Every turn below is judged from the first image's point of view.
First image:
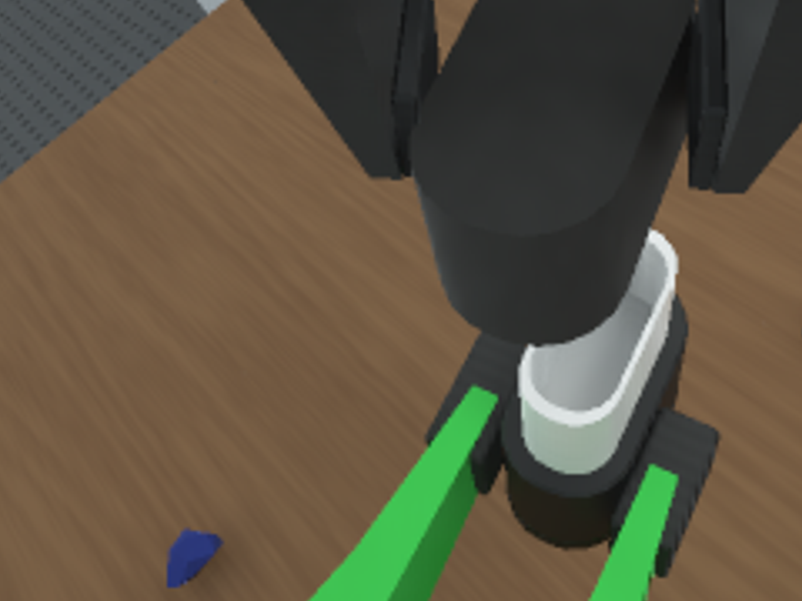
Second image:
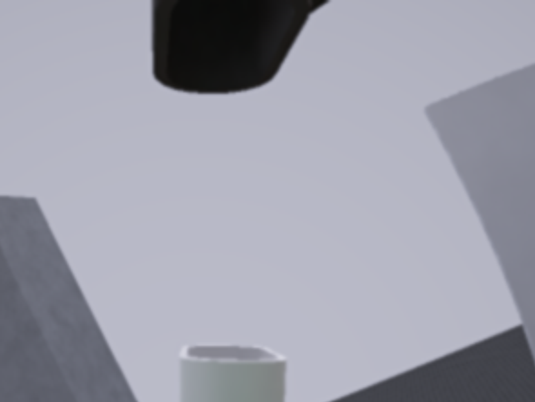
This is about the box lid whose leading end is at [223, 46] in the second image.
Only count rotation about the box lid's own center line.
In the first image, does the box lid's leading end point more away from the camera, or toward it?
Away

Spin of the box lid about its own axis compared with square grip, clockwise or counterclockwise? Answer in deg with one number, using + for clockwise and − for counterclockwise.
+18
